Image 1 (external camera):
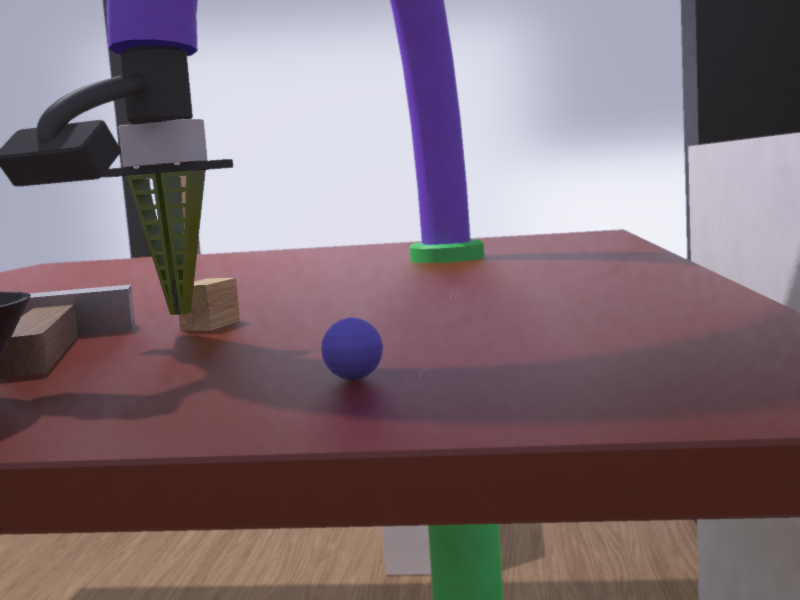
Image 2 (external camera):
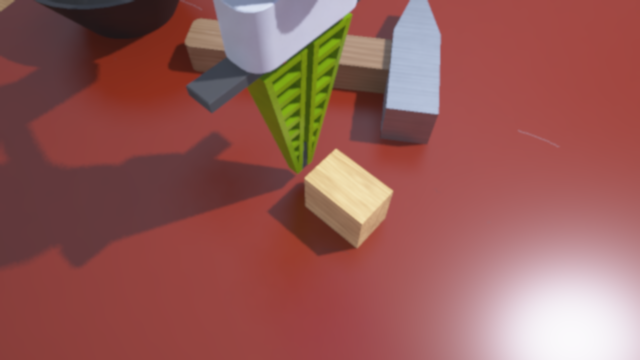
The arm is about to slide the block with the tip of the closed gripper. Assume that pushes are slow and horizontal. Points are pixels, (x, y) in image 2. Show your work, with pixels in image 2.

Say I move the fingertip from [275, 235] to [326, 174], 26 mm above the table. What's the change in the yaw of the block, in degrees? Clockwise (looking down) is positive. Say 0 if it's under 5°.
Center of mass: [346, 198]
Looking along the push, its line passes 16 mm left of the center of mass.
Pushing on the left turns it clockwise.
Answer: 41
